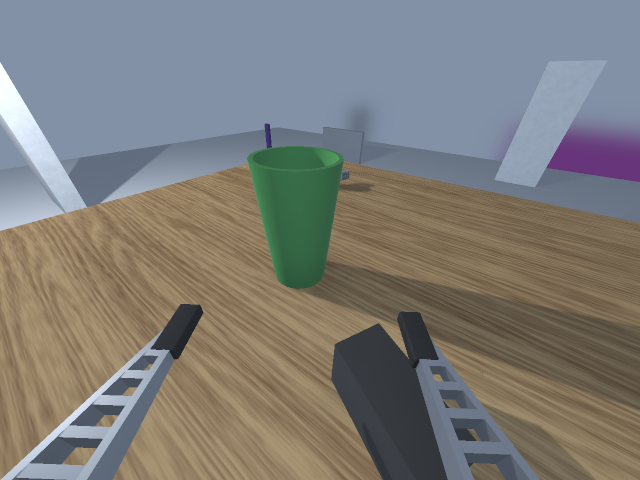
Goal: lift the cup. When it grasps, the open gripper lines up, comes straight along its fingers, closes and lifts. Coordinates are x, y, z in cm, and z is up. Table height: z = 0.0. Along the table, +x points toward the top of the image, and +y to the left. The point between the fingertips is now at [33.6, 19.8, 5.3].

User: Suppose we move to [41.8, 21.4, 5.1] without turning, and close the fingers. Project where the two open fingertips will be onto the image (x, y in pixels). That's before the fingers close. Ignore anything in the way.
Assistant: [225, 229] and [349, 233]

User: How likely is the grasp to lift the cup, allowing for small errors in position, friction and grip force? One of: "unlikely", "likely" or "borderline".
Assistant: borderline

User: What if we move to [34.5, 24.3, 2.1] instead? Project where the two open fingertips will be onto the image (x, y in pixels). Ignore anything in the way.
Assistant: [149, 330] and [311, 335]

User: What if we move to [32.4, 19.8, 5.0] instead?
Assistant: [194, 332] and [403, 340]

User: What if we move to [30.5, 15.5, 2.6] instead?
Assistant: [280, 399] and [495, 407]

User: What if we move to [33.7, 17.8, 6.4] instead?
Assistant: [237, 292] and [440, 300]
